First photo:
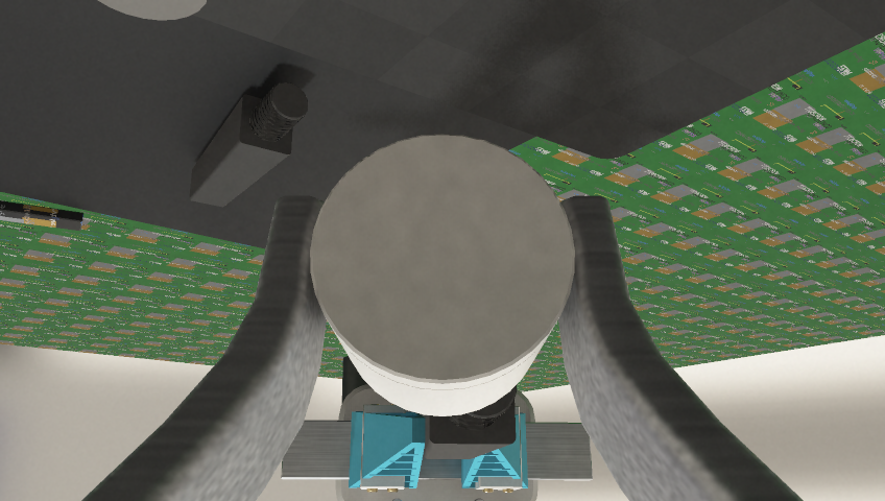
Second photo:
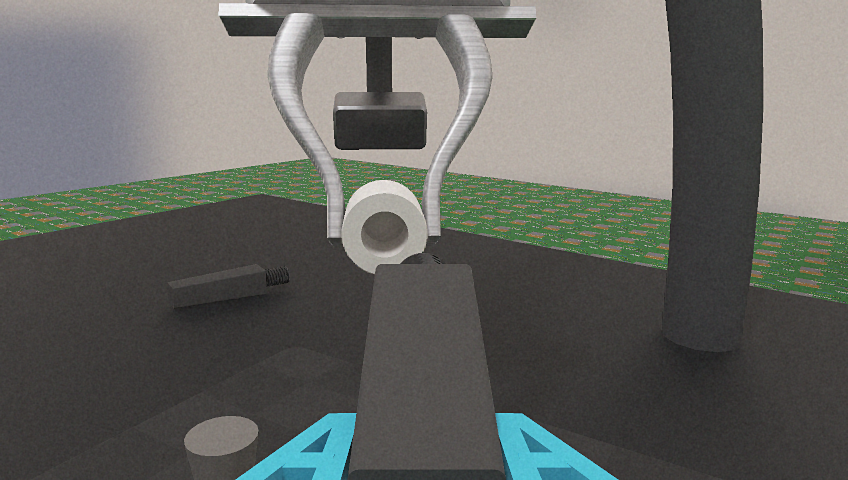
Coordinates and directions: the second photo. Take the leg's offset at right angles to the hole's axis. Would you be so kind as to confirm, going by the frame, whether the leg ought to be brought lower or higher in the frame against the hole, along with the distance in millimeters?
Lower, 1.0 mm
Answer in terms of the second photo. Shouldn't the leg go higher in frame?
No
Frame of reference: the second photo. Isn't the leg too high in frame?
Yes
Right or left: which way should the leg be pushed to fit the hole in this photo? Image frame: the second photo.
It should be pushed to the left.
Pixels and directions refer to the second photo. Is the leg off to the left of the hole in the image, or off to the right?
It's off to the right.
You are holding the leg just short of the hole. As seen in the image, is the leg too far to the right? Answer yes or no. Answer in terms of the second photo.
Yes
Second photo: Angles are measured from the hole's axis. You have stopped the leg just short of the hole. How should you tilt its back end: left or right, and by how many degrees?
Right, 4.2°
